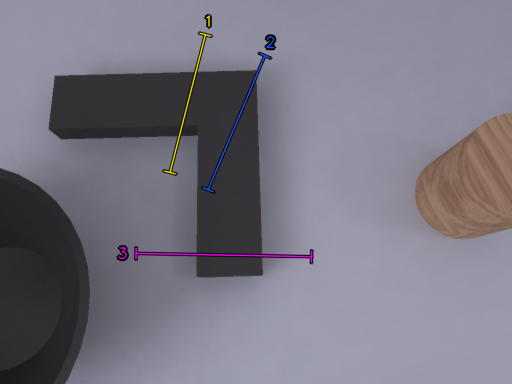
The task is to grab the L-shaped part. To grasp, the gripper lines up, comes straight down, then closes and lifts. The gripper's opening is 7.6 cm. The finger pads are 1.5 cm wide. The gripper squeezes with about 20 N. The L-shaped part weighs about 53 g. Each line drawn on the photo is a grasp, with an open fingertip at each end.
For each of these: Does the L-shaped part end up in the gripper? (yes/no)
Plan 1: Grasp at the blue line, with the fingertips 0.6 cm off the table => no
